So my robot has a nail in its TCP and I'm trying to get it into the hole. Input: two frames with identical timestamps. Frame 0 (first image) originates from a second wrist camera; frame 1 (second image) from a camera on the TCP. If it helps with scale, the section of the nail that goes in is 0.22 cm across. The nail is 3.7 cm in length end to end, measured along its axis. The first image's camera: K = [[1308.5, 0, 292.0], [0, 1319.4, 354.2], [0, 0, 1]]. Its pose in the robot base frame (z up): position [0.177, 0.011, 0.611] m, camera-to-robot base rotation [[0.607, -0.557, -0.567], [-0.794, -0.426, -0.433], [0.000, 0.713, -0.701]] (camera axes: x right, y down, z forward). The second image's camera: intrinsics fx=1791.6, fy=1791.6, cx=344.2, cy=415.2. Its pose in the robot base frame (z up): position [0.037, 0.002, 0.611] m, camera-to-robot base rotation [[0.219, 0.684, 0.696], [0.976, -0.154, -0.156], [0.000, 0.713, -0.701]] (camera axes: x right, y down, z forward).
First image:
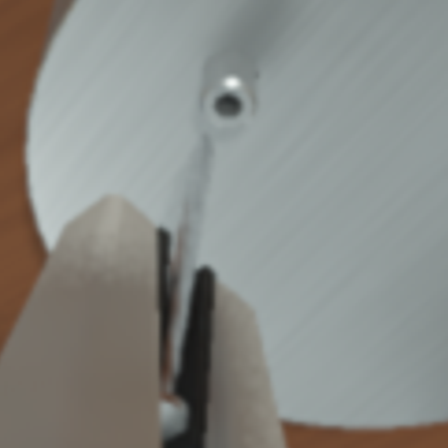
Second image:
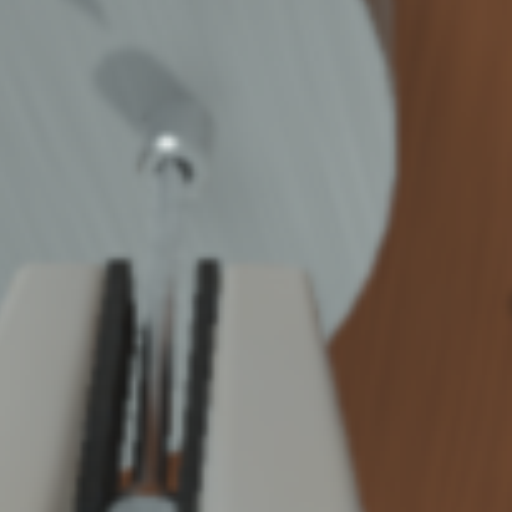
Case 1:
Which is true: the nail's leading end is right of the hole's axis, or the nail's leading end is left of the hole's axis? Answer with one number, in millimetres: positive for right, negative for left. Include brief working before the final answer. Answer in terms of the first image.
Tip at (206, 130), hole at (228, 106)
Gap along the axis ≈ 1.6 mm
Pushed straight in, it lands at (207, 120)
Its miss has a component of 19.5 px left
Scale that way ≈ 10.3 px/mm
Offset = 19.5 / 10.3 = 1.9 mm
Final answer: -1.9
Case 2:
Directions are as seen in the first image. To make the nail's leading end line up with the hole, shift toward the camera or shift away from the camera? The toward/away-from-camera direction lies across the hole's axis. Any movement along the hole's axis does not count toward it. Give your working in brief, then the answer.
The first image: tip at (206, 130), hole at (228, 106)
The second image: tip at (171, 157), hole at (174, 172)
Let g be the gap along the axis, d the offset away from the first image's camera, and s the offset to the right in the first image
s ≈ -1.9 mm
In the first image it looks 2.5 mm out along the axis: 0.57 g + 0.82 d + 0.01 s = 2.5
In the second image it looks -1.1 mm out along the axis: 0.62 g - 0.47 d + 0.63 s = -1.1
Solving: g = 1.6 mm, d = 1.9 mm
Final answer: toward
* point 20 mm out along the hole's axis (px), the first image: (220, 242)
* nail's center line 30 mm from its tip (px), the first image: (167, 355)
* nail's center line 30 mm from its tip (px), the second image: (151, 441)
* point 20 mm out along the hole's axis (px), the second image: (154, 359)
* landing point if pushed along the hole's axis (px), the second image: (172, 143)
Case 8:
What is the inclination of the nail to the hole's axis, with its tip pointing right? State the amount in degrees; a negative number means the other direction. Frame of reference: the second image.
-1
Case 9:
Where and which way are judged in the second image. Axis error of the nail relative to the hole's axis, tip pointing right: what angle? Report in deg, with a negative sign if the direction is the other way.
-1
